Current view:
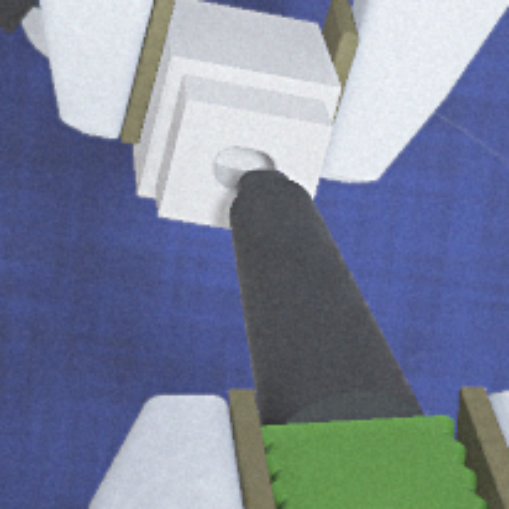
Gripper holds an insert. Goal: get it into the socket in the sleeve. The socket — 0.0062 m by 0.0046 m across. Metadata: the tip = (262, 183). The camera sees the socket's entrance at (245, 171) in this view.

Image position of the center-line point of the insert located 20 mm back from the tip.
(303, 310)

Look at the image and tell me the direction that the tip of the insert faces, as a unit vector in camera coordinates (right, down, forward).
[-0.07, -0.39, 0.92]

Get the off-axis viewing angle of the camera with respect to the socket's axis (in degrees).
28

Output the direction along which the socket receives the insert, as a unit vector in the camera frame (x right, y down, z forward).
[0.01, -0.30, 0.95]

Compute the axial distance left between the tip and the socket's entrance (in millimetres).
2.1

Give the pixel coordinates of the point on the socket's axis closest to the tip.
(247, 181)

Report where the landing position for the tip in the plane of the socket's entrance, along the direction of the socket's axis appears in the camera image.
(259, 173)

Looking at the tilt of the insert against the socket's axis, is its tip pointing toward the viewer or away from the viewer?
toward

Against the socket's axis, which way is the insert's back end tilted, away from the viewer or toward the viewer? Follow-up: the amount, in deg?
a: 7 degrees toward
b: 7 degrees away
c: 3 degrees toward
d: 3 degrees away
b

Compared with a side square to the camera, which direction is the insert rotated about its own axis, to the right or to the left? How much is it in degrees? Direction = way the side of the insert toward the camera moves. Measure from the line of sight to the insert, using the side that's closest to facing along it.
17 degrees right

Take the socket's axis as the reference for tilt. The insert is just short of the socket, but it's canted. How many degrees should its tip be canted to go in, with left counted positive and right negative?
-3°

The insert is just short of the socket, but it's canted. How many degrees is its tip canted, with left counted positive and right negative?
+3°

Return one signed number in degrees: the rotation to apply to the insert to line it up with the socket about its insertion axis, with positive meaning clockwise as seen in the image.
12

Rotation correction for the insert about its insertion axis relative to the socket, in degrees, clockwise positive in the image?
+12
